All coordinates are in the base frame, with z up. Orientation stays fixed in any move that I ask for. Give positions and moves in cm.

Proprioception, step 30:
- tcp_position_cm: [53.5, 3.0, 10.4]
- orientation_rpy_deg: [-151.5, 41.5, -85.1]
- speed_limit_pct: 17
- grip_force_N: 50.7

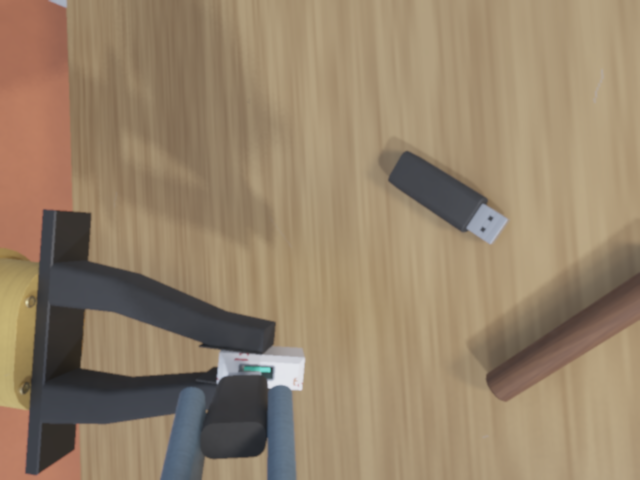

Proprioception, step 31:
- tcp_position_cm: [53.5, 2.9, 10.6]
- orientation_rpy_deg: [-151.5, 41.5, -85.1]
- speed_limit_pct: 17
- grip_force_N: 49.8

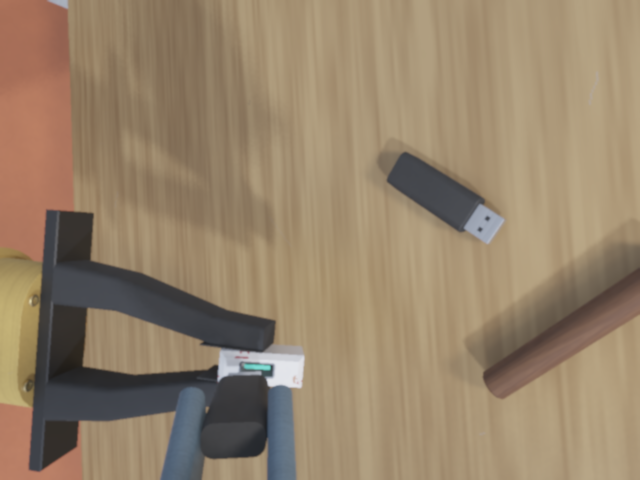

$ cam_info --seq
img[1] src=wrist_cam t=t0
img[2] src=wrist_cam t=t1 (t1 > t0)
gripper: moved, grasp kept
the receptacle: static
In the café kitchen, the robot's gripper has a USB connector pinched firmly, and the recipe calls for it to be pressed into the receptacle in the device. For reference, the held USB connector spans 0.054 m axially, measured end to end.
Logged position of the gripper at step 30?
[53.5, 3.0, 10.4]

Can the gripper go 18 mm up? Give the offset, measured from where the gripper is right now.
[0.0, 0.0, 1.8]
